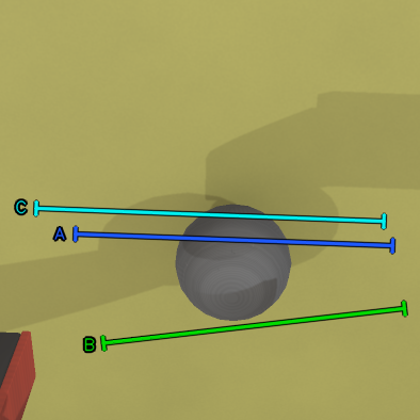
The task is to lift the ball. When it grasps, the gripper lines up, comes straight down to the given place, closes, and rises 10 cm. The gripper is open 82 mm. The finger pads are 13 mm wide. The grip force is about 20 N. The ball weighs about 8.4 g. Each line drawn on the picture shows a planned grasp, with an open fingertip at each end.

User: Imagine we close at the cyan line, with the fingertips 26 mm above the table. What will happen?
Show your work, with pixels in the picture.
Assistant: Open fingertips: [36, 208] and [383, 221]
Way in: clear.
Between the pads: nothing. They close 5 mm to the side of it.
Answer: The fingers miss it, and close on air.
